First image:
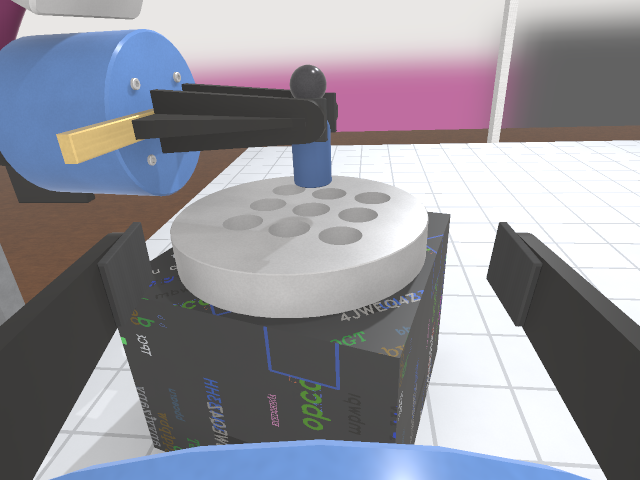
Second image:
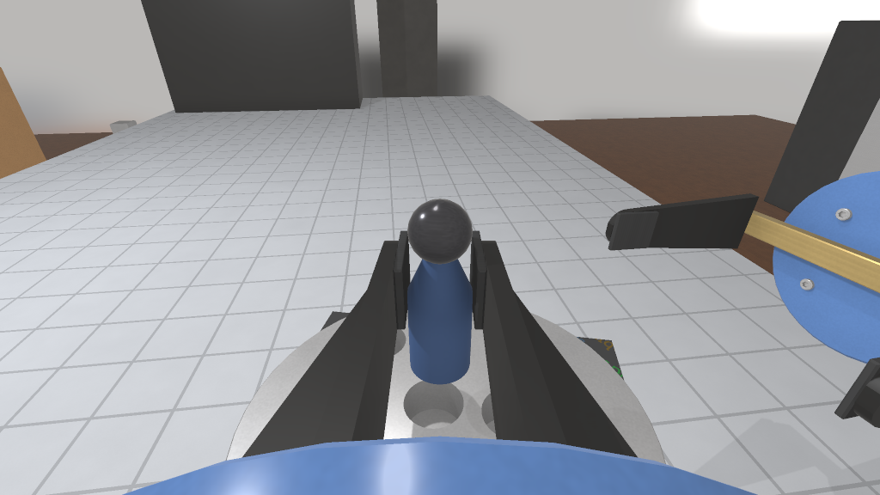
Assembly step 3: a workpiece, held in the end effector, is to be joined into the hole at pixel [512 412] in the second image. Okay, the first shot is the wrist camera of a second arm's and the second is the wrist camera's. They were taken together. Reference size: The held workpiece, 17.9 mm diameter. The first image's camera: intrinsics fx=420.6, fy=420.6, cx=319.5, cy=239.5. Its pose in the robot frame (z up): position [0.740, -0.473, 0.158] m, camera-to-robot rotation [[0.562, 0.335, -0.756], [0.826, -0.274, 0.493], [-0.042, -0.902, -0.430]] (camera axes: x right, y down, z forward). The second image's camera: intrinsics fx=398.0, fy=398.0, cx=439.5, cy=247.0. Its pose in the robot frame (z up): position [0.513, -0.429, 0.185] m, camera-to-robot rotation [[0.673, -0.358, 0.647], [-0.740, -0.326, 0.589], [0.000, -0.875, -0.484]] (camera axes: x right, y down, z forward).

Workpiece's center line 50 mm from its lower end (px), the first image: [307, 69]
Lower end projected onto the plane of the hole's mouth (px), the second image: [440, 396]
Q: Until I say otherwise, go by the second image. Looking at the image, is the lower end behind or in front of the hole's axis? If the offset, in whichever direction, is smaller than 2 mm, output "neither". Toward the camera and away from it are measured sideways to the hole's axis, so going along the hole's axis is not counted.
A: Behind
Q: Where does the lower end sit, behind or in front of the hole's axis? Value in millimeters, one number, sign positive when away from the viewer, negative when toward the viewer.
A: 3.2
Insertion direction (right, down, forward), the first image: [0.04, 0.90, 0.43]
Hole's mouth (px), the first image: [289, 228]
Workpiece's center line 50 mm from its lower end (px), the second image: [440, 208]
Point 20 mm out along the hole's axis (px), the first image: [285, 185]
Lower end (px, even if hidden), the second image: [440, 362]
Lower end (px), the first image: [313, 182]
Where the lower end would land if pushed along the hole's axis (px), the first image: [314, 211]
